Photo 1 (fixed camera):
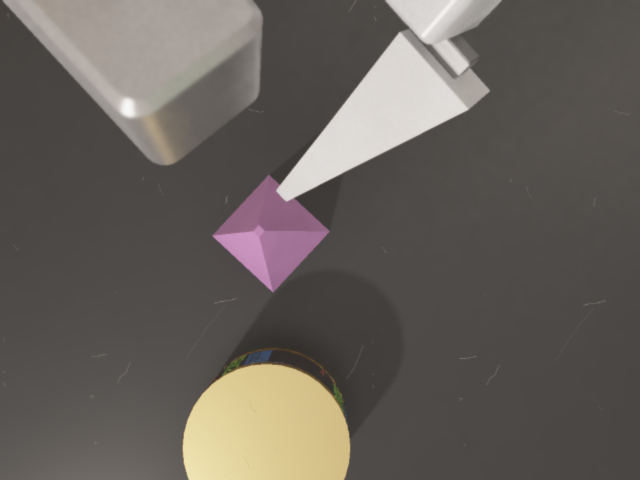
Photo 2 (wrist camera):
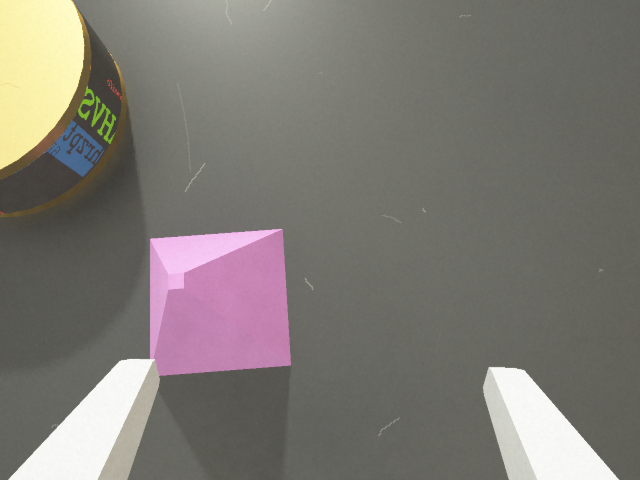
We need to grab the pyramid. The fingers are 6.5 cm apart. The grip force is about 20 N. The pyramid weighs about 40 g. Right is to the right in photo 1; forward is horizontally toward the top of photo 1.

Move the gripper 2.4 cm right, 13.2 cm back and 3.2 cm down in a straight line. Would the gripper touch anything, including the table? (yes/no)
no
